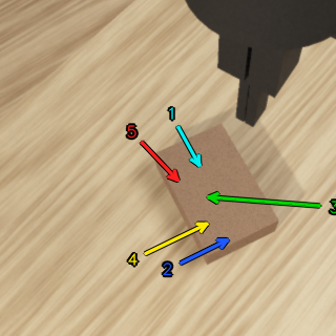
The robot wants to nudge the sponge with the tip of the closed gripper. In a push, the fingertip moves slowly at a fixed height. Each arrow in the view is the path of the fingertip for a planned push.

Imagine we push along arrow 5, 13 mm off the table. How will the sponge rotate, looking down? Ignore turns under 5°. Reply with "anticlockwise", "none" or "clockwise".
anticlockwise
